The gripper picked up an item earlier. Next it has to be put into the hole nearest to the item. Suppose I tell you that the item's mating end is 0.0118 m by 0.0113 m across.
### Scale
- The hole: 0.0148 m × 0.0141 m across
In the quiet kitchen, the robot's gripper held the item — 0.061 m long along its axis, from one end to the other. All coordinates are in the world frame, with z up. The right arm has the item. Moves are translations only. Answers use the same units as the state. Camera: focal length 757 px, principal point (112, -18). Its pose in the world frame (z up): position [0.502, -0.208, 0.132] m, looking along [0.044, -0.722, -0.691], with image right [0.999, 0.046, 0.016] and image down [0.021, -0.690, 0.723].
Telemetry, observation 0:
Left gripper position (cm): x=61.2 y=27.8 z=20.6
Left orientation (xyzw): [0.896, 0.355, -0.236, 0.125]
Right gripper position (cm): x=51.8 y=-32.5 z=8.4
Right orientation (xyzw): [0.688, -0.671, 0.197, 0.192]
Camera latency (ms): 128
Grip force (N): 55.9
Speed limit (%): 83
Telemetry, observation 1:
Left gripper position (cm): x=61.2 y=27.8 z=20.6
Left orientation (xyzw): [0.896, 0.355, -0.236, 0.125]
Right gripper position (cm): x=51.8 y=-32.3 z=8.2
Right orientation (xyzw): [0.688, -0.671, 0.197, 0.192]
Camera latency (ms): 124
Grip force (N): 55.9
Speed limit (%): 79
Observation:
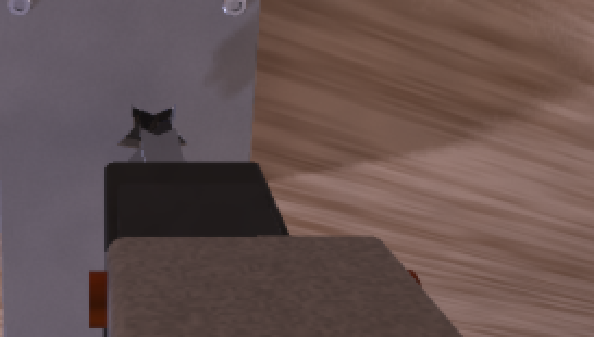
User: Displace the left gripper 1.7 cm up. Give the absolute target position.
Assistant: x=61.2 y=27.8 z=22.3

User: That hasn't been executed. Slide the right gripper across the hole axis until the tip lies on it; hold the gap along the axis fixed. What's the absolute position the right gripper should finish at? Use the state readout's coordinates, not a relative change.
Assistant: x=51.8 y=-32.3 z=8.2

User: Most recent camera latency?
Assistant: 124 ms

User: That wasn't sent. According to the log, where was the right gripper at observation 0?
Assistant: x=51.8 y=-32.5 z=8.4
